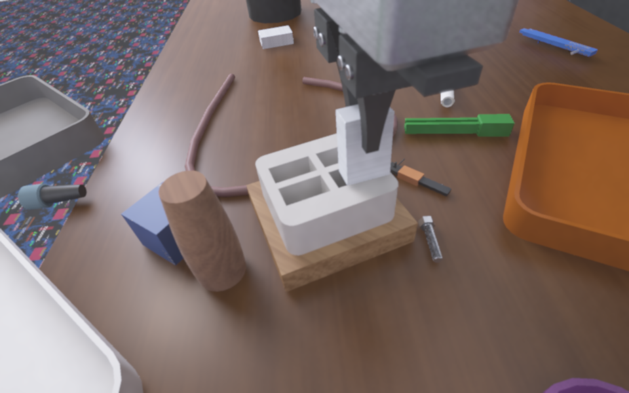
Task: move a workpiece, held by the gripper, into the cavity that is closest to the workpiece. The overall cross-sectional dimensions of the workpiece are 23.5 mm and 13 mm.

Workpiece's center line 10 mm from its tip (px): [364, 157]
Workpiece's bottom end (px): [363, 172]
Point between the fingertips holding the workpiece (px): [362, 139]
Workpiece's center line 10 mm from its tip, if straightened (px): [364, 158]
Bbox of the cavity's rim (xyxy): [328, 159, 380, 188]

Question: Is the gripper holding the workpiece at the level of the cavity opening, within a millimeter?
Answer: Yes
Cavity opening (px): [353, 173]
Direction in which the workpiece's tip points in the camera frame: [0.09, 0.73, 0.68]

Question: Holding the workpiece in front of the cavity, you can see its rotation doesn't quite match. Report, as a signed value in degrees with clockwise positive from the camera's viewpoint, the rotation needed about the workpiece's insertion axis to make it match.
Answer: -5 degrees

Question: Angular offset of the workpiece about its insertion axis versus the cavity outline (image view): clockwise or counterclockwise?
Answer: clockwise
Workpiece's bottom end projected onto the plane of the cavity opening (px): [363, 173]
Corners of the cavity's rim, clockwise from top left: [328, 172], [367, 159], [380, 174], [338, 188]
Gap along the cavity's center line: 0.5 mm
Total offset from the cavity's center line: 5.4 mm
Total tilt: 2°
